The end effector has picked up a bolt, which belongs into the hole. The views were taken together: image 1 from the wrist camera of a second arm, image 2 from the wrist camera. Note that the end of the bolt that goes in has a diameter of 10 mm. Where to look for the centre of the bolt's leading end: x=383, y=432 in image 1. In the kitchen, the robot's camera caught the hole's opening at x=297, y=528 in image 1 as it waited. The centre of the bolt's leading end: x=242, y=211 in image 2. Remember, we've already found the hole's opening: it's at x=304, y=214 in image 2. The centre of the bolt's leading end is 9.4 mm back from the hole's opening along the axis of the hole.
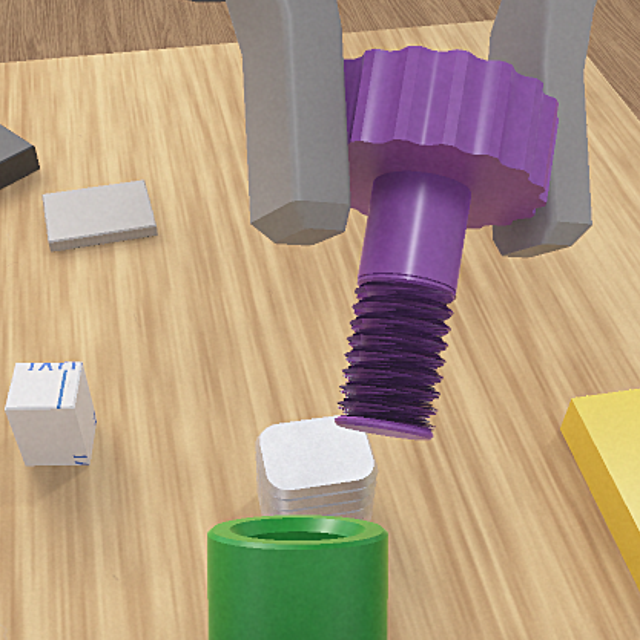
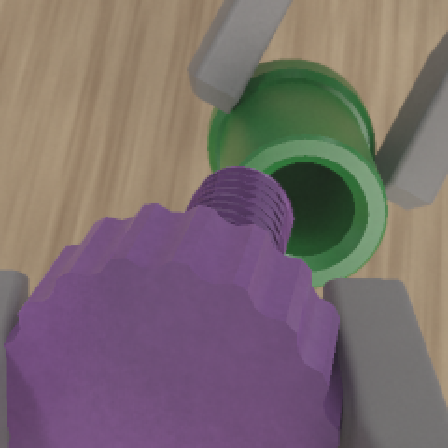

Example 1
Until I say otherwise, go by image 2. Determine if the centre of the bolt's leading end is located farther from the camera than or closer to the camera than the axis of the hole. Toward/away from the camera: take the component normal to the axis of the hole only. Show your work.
Image 2: tip at x=242, y=211, hole at x=304, y=214
Image 1: tip at x=383, y=432, hole at x=297, y=528
Let g be the gap along the axis, d the offset away from image 2's camera, and s the offset to the right in image 2
s ≈ -6.1 mm
In image 2 it looks -1.3 mm out along the axis: 0.42 g + 0.9 d + 0.06 s = -1.3
In image 1 it looks 9.2 mm out along the axis: 0.99 g + 0.13 d - 0.1 s = 9.2
Solving: g = 9.4 mm, d = -5.4 mm
Answer: Closer
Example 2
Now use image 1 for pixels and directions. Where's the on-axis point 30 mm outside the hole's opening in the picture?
x=297, y=218
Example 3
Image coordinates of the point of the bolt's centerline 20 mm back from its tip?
x=415, y=231
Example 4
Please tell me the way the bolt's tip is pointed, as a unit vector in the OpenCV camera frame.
[-0.16, 0.98, -0.08]
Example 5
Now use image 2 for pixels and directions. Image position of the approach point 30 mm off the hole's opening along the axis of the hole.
x=338, y=378
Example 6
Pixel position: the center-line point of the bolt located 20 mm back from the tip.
x=199, y=321
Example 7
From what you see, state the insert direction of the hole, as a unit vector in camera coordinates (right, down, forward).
[0.04, -0.22, 0.98]
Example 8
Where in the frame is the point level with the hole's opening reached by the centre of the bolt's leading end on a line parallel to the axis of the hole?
x=239, y=173
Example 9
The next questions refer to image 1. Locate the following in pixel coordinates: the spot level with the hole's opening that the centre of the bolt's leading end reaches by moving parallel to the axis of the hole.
x=382, y=529
